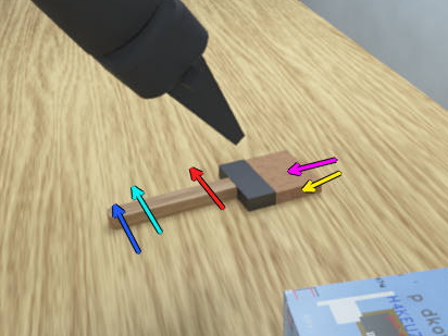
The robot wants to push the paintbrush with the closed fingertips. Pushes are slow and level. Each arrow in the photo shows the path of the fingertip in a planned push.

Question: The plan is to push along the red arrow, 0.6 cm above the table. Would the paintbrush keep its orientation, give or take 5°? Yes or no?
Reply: No
